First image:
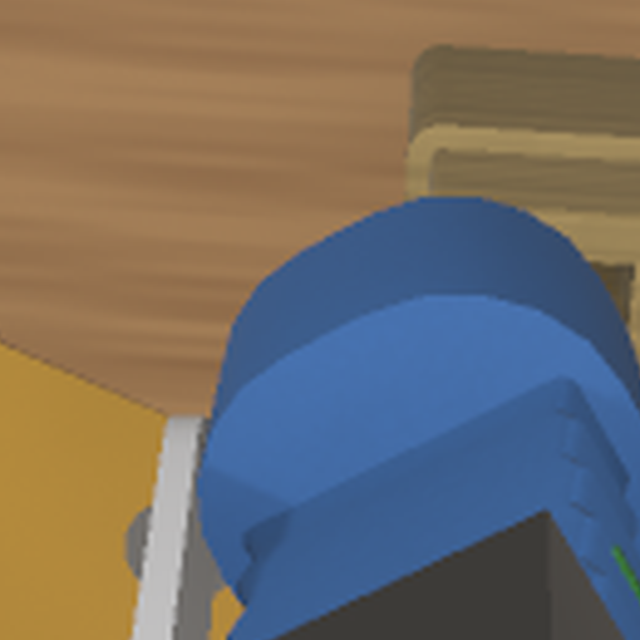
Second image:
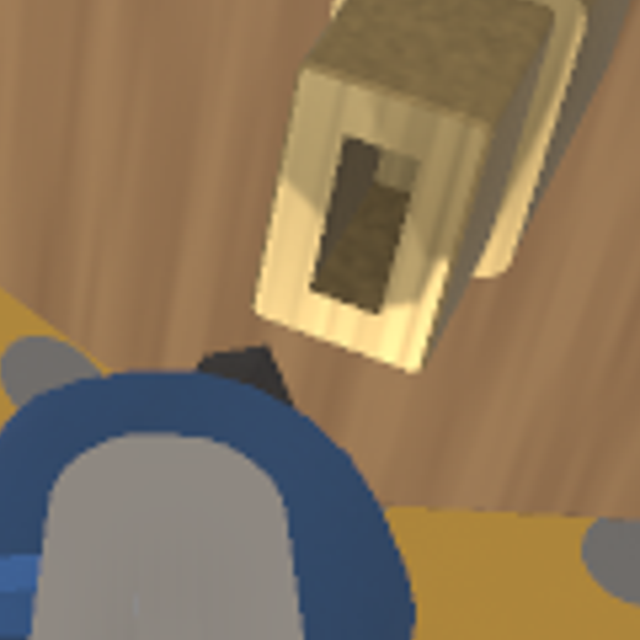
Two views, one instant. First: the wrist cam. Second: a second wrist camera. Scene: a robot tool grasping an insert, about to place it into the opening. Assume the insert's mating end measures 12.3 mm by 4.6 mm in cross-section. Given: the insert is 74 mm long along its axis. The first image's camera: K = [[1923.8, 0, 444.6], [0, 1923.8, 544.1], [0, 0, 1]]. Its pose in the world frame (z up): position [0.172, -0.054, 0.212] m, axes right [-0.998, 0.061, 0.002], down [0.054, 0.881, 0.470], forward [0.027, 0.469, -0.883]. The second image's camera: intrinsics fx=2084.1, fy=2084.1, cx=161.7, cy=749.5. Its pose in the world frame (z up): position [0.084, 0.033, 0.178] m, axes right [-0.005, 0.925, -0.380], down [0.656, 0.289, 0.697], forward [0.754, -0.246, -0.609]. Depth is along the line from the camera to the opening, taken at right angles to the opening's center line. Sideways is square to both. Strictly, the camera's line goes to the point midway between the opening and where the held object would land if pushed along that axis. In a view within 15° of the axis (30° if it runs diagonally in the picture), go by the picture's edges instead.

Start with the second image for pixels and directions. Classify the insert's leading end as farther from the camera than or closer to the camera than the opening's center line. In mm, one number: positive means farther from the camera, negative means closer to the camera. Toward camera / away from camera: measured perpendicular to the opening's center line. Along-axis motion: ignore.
10
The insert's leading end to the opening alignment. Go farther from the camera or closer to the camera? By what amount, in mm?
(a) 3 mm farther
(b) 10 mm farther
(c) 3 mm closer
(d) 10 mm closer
d
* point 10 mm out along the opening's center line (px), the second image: [312, 313]
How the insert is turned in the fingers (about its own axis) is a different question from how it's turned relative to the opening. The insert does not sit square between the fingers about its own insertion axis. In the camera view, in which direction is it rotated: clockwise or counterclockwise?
Counterclockwise
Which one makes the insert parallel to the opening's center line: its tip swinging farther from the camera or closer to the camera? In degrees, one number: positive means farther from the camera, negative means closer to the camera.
-1.1
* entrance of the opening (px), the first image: [553, 290]
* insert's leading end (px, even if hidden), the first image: [431, 312]
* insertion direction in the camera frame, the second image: [0.38, -0.70, 0.61]
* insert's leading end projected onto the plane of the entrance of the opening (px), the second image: [318, 336]
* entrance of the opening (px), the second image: [362, 228]
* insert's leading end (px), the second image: [270, 419]
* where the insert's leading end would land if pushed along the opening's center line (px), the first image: [432, 268]
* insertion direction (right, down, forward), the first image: [0.00, -0.47, 0.88]
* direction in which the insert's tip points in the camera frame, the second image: [0.35, -0.70, 0.62]
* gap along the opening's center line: 10 mm
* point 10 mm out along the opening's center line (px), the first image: [560, 336]
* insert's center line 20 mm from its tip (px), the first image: [433, 429]
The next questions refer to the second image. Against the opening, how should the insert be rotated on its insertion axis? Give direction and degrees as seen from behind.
Clockwise 32.2°
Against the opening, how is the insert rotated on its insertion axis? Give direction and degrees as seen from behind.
Anticlockwise 32.2°
